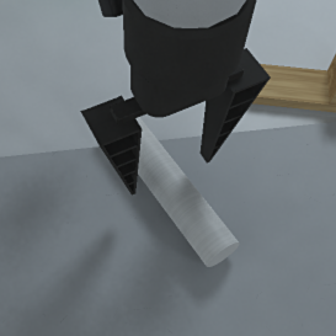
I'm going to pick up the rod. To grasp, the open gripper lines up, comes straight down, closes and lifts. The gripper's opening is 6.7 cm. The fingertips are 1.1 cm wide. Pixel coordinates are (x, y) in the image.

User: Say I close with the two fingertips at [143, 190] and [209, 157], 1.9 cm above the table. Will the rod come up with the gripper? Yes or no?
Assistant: Yes
